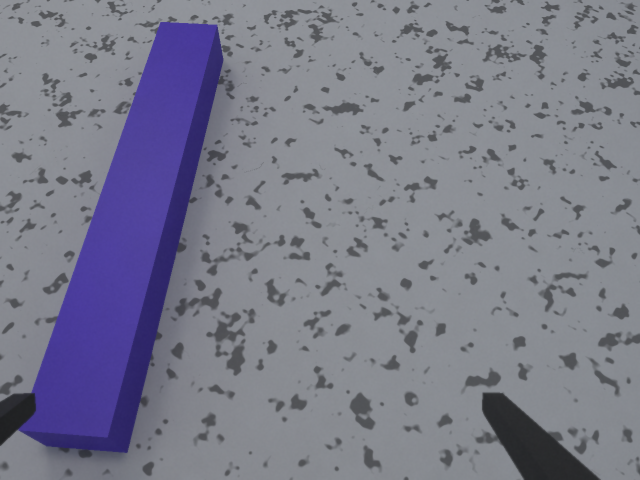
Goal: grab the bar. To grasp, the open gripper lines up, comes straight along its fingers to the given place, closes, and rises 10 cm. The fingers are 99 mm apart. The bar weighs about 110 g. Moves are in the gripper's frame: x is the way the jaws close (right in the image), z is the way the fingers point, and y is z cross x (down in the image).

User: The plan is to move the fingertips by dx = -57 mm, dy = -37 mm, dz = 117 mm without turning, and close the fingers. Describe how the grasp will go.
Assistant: It's held firmly, and lifts cleanly.

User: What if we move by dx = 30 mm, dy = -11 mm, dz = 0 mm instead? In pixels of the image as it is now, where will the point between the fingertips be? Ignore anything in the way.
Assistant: [394, 354]

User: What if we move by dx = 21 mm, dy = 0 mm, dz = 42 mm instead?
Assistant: [345, 342]
